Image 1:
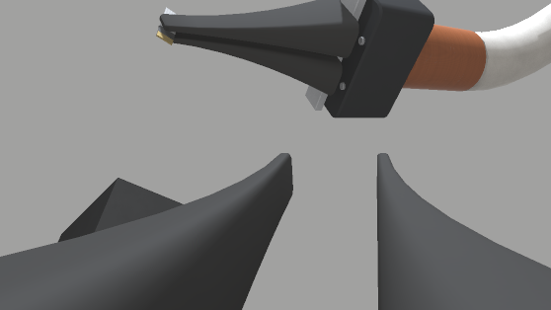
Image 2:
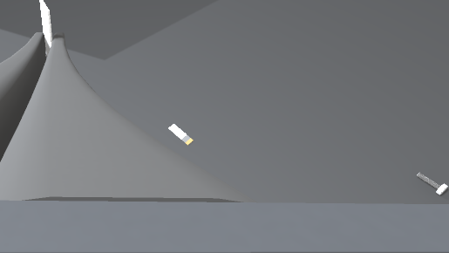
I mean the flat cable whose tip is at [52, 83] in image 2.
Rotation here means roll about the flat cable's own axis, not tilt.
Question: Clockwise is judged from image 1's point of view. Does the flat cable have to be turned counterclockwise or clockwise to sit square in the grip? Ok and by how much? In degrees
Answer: 22 degrees counterclockwise
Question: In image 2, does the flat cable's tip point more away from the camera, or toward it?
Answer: Away
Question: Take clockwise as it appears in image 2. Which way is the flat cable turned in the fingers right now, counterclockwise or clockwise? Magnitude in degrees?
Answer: 22 degrees counterclockwise
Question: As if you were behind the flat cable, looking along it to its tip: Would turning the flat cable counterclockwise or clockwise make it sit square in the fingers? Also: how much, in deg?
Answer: 22 degrees clockwise
